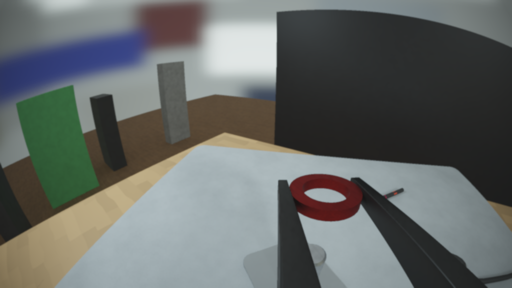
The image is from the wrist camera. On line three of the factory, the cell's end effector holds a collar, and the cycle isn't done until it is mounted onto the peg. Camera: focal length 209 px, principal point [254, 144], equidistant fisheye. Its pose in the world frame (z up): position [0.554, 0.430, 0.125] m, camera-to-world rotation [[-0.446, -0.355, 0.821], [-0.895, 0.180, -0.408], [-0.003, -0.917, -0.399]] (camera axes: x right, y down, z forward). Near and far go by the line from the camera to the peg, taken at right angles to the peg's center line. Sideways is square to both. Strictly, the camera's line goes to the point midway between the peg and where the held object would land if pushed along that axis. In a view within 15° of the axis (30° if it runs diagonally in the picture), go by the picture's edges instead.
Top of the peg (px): [312, 253]
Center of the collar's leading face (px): [324, 199]
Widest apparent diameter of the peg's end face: 25 px
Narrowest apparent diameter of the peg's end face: 19 px
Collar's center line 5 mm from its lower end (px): [326, 190]
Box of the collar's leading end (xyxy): [288, 183, 359, 221]
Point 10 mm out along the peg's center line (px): [315, 242]
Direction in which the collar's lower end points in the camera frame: [0.00, 0.96, 0.29]
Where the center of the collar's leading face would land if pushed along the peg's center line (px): [310, 253]
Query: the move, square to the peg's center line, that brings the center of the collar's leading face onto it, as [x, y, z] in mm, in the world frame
[-0.7, -0.7, 0.0]
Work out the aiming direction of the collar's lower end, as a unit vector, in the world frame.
[-0.10, 0.05, -0.99]
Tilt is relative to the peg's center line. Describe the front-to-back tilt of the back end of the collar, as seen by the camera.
Leaning away from the camera
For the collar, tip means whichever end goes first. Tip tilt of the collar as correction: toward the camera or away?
As correction, the tip should be tilted 6° away from the camera.
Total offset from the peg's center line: 1.0 mm
